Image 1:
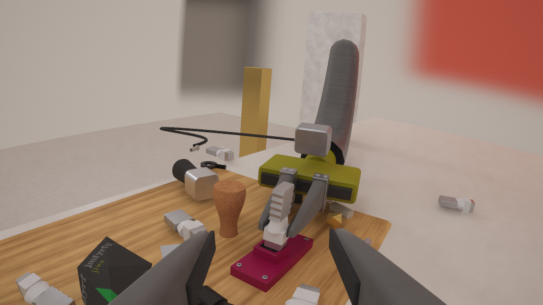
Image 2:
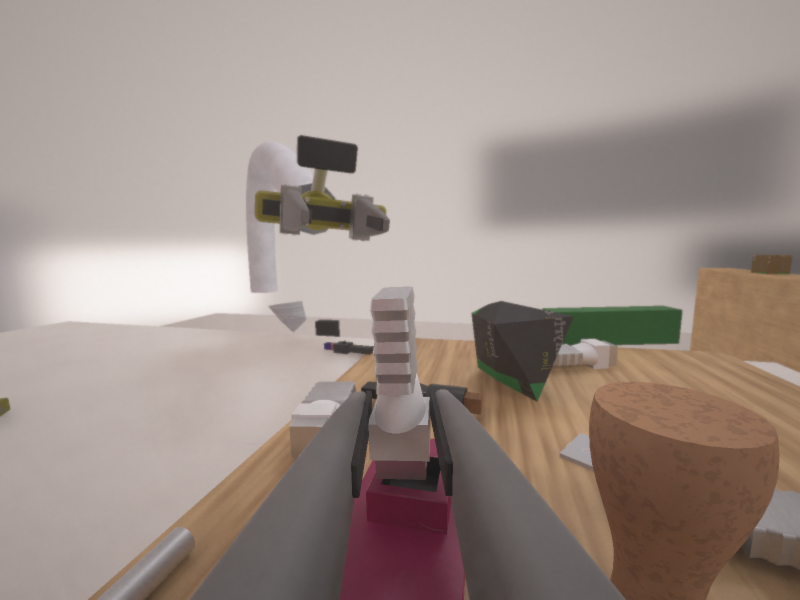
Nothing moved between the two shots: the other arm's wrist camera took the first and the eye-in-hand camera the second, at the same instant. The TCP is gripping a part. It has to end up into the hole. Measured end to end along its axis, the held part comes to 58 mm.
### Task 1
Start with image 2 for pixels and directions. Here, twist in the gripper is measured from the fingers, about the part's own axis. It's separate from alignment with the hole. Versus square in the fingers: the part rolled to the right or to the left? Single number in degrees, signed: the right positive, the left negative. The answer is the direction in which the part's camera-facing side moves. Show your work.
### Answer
Across its leading end, its midline runs from (381, 463) to (425, 464)
Square in the fingers, that would run from (381, 465) to (425, 462)
So it's rolled about 6° to the left
So: -6
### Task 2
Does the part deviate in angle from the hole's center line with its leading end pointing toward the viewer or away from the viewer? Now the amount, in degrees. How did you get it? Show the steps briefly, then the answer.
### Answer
Leading end at (403, 464)
50 mm back along its center line: (395, 316)
If it were straight, that would be at (400, 315)
The difference has a component of 0.9 px toward the viewer
At about 0.64 px/mm, that's 0.9 / 0.64 = 1.4 mm
Its tail end leans asin(1.4 / 50) = 2° that way, so its leading end points away from the viewer
So: 2° away
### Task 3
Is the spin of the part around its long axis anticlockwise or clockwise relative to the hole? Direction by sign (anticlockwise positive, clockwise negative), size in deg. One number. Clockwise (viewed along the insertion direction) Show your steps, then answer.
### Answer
Across its leading end, its midline runs from (381, 463) to (425, 464)
Matched to the hole, that would run from (382, 461) to (425, 466)
So it's rolled about 7° anticlockwise
So: +7
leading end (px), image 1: (275, 244)
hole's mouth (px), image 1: (272, 245)
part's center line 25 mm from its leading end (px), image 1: (279, 220)
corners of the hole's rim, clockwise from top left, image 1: (258, 245), (269, 238), (285, 244), (275, 252)
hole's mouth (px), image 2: (413, 470)
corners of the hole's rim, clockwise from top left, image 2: (394, 452), (442, 458), (436, 492), (380, 484)
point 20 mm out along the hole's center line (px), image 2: (412, 413)
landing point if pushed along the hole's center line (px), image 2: (403, 469)
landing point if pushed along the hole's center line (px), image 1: (275, 246)
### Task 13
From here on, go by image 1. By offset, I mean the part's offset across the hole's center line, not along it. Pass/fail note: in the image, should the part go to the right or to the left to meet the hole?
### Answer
To the left
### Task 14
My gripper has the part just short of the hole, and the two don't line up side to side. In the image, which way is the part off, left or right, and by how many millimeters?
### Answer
Right, 2.9 mm
